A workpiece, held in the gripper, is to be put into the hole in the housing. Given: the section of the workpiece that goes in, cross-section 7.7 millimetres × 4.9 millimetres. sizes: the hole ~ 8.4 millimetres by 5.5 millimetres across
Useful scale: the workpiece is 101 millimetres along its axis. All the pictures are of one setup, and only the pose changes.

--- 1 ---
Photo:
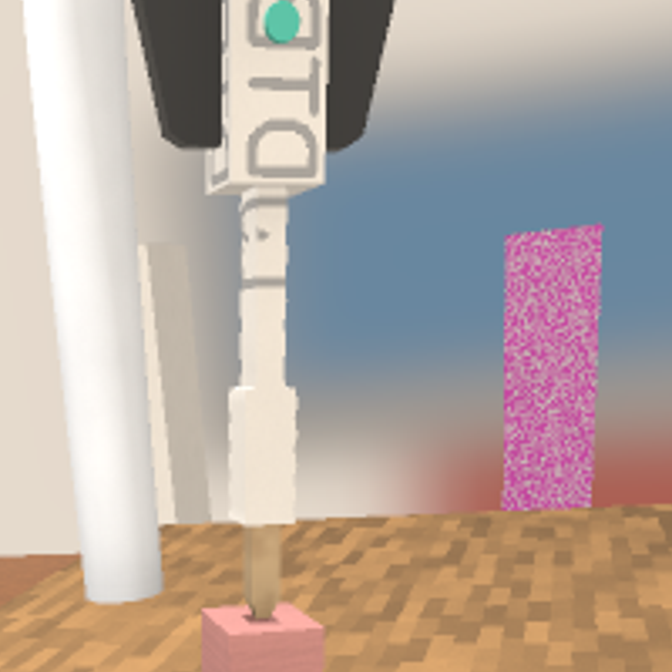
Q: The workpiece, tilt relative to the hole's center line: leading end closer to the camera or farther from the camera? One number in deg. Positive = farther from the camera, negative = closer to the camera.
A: 0
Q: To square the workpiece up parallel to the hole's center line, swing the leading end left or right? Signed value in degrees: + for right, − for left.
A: 0
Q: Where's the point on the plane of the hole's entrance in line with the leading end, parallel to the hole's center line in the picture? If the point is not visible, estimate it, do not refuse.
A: (260, 617)

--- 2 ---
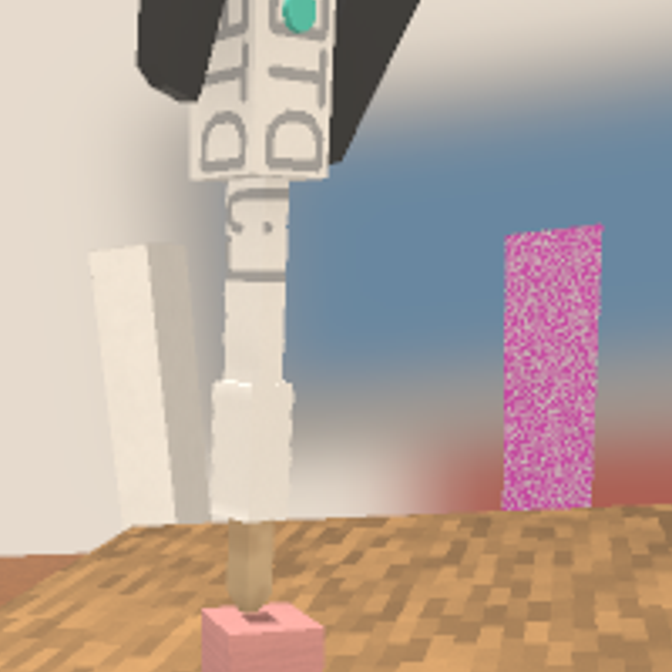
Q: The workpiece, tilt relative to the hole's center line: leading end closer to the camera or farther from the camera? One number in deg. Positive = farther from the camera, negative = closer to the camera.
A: 3
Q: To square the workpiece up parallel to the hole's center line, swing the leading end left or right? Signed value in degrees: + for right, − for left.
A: 1
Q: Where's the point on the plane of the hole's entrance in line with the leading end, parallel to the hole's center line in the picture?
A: (247, 618)

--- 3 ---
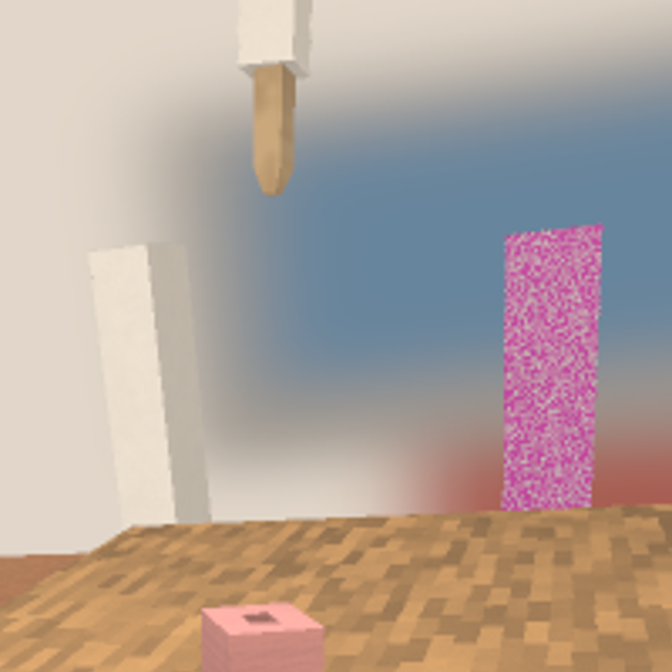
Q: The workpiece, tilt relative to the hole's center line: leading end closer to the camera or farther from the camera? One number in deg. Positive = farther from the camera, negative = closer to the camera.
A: -2
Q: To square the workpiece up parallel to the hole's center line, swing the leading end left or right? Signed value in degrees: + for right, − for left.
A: 1
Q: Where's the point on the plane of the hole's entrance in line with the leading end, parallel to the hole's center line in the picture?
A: (267, 610)

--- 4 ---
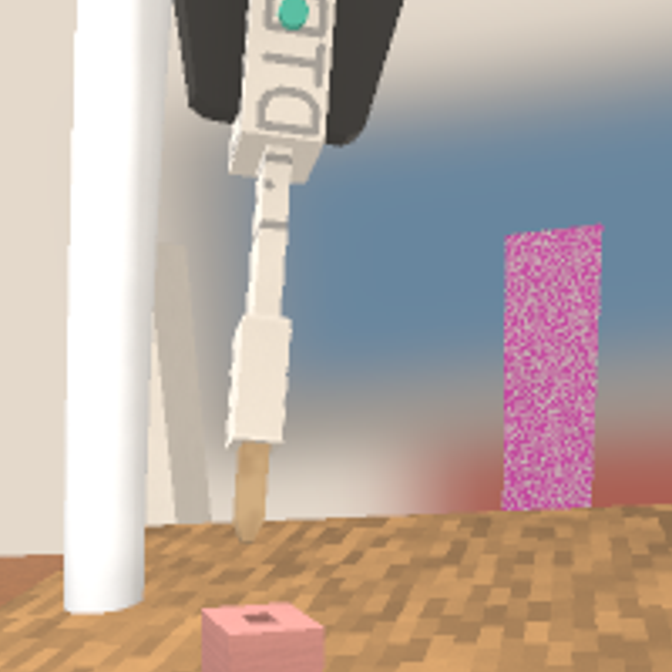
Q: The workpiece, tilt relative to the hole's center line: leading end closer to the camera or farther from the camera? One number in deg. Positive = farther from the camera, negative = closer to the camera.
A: -18
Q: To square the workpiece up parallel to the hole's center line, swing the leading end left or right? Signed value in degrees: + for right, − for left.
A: 4
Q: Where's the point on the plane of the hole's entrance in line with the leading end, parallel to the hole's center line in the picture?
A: (246, 607)

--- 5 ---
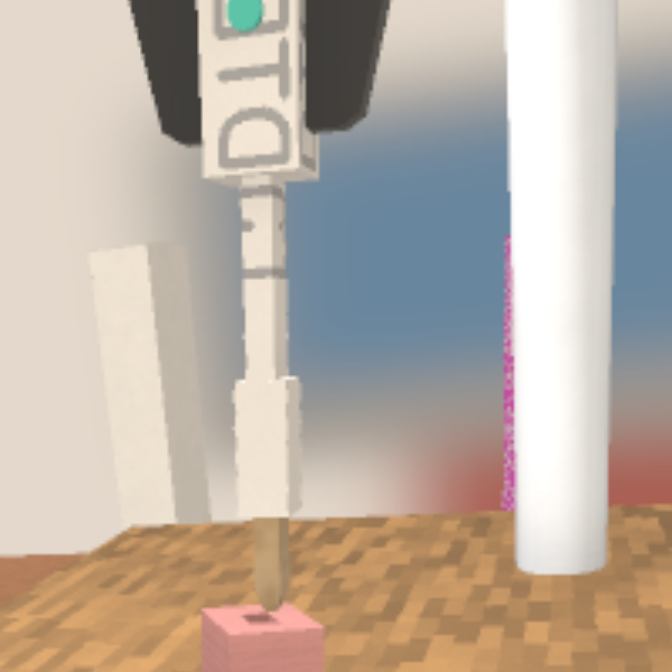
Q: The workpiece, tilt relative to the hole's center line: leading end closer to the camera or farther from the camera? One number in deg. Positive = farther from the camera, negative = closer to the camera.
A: 1
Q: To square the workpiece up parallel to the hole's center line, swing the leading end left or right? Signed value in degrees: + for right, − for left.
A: -2
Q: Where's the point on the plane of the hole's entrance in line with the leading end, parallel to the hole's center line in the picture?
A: (272, 618)

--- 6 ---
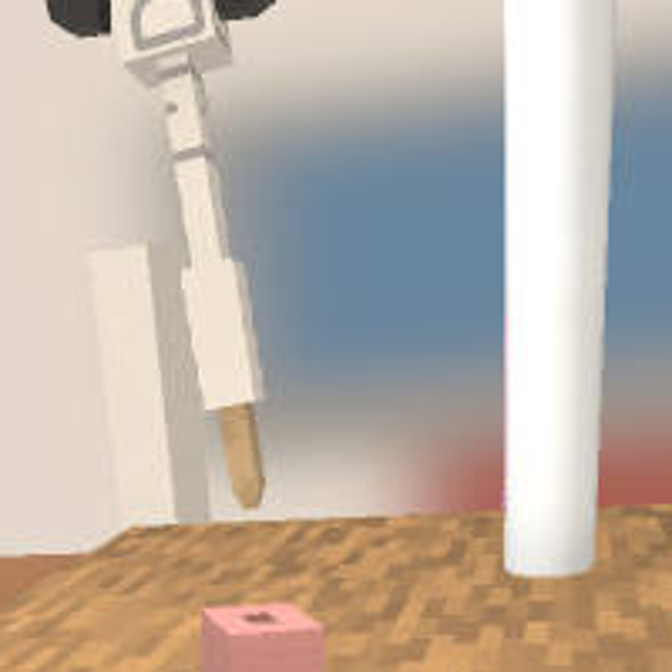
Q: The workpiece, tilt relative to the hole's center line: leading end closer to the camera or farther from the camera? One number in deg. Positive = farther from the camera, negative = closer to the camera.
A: -4
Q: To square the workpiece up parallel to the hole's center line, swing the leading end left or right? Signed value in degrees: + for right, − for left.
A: -10
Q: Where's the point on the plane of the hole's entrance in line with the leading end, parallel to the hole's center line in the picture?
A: (251, 618)

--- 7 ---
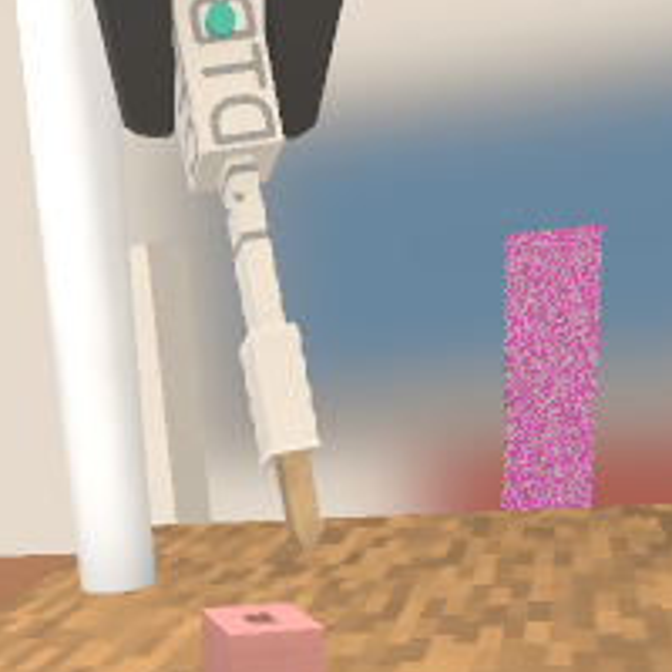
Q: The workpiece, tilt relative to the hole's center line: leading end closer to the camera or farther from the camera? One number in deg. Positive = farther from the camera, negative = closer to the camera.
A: -15
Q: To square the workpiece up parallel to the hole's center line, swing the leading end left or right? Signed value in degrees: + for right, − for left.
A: -12
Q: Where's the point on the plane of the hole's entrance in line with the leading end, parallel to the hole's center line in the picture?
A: (306, 605)

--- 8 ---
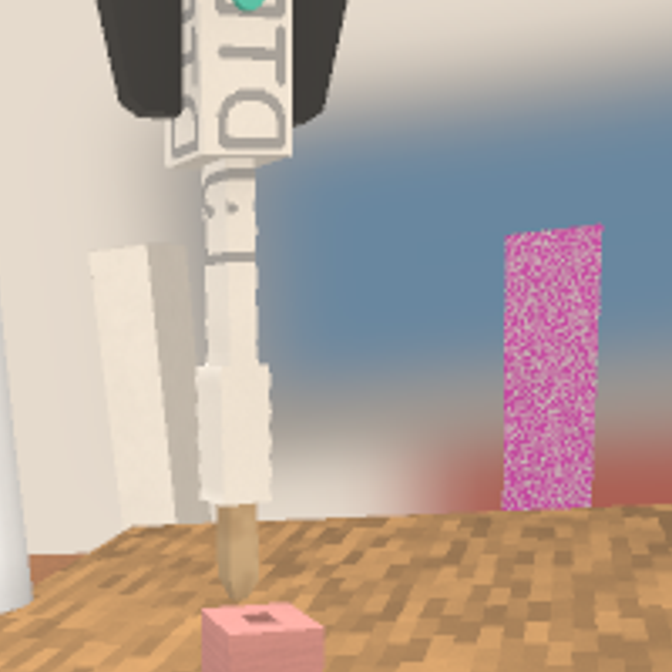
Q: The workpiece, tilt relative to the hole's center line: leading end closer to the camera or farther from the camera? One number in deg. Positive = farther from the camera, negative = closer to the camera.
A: 1
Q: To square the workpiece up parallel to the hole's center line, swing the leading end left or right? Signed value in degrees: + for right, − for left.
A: -1
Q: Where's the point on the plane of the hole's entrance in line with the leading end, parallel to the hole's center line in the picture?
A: (237, 619)
